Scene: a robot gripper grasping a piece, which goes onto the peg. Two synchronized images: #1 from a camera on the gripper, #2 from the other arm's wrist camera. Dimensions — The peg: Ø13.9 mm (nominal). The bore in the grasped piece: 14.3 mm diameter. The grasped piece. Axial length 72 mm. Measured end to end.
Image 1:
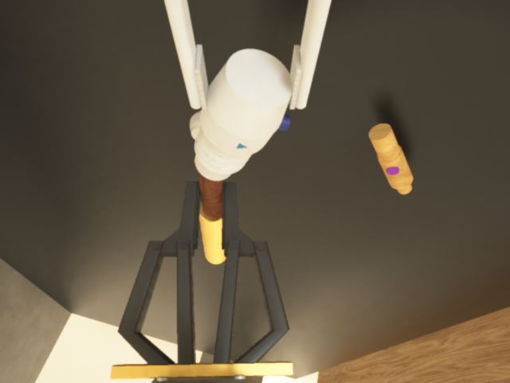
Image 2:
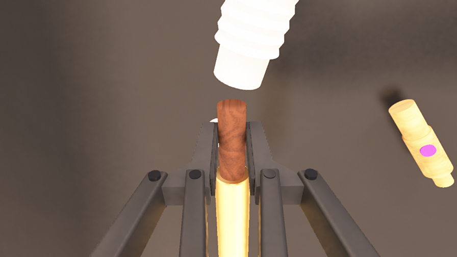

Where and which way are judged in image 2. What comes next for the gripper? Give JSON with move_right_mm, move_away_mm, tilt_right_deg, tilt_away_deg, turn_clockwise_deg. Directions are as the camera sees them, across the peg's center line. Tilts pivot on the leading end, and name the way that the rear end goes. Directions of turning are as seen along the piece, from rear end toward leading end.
{"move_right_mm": -2.7, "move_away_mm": -0.5, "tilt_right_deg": -15, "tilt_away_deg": 7, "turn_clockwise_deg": 0}
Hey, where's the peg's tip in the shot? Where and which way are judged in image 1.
(210, 175)
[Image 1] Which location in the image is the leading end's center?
(214, 162)
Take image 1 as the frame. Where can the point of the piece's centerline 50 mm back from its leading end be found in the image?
(242, 110)
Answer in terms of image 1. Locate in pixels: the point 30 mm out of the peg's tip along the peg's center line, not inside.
(208, 143)
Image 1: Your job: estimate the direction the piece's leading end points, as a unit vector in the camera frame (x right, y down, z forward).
[-0.33, 0.37, 0.87]
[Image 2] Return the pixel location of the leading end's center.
(237, 77)
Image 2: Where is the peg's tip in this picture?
(231, 104)
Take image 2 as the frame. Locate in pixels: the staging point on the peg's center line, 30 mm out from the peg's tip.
(230, 38)
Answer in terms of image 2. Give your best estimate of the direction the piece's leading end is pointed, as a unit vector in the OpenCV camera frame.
[-0.25, 0.78, 0.57]
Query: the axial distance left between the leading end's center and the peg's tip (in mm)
12.9 mm
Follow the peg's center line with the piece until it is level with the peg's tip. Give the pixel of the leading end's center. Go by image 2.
(237, 104)
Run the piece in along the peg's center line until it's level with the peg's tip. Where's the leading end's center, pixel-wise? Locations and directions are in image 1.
(215, 175)
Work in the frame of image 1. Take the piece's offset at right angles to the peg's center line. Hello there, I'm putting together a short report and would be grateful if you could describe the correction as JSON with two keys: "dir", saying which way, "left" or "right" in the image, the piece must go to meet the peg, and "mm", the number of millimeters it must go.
{"dir": "left", "mm": 2.8}
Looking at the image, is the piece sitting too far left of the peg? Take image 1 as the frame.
No
